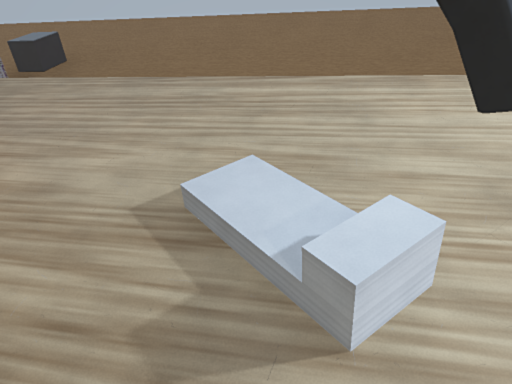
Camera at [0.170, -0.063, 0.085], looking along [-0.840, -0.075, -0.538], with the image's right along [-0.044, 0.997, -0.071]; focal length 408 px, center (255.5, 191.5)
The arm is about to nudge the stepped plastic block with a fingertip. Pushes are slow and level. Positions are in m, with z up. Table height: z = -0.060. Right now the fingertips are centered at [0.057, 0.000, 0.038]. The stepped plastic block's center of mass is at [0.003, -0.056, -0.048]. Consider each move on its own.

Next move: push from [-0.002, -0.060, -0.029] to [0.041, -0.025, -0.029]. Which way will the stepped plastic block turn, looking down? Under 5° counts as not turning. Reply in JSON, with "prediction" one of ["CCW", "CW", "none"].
{"prediction": "none"}

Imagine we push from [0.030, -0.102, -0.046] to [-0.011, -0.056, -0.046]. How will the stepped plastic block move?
It slides, and turns clockwise by about 20° (seen from above).

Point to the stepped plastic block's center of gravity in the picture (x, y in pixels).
[302, 231]

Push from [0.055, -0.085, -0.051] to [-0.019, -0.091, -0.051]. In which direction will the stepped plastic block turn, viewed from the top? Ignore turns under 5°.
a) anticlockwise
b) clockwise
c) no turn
b

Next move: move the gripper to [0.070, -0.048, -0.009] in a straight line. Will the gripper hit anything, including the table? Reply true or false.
false

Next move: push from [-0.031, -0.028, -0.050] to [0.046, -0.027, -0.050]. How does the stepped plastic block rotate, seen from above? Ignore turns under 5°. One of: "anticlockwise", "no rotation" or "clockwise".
clockwise

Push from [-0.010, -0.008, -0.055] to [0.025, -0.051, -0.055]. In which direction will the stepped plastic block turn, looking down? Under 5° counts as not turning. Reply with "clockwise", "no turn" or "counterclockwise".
clockwise

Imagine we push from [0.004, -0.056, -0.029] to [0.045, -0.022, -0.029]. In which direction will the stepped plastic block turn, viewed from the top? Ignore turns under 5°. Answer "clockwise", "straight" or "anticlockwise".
straight

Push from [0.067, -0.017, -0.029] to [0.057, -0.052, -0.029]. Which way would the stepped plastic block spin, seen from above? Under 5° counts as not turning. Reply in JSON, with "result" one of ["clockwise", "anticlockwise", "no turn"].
{"result": "clockwise"}

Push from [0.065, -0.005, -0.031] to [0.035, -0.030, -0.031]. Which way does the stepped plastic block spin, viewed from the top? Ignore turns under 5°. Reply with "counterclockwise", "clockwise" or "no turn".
no turn

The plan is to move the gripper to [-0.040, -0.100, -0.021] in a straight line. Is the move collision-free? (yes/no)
yes

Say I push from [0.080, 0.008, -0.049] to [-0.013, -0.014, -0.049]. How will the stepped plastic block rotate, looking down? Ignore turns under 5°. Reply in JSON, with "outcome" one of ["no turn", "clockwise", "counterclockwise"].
{"outcome": "counterclockwise"}

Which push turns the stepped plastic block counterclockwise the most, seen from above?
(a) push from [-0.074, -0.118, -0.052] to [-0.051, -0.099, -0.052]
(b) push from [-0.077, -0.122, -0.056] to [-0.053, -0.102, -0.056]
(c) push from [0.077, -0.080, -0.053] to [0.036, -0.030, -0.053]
(c)

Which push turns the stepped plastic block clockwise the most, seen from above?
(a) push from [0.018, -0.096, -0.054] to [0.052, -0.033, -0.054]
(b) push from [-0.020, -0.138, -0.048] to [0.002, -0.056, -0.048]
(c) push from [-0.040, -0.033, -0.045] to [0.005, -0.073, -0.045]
(b)
